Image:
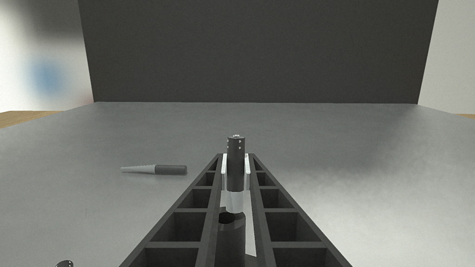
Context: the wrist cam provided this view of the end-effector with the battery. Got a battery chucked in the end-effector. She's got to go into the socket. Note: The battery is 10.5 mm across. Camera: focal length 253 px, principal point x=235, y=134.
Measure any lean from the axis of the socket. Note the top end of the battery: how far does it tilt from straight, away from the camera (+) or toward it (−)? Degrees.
12°
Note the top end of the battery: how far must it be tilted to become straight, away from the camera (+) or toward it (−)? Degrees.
-12°
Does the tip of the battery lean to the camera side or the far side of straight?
It leans to the camera side, by 12°.
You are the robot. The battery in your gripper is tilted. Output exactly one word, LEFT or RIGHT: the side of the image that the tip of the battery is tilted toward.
LEFT
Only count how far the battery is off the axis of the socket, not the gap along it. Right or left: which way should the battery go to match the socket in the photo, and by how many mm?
Left, 5.5 mm
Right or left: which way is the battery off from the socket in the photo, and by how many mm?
Right, 5.5 mm
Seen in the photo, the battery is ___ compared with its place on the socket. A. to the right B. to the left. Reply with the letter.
A
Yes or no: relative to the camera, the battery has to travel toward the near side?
Yes
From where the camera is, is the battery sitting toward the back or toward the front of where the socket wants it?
back
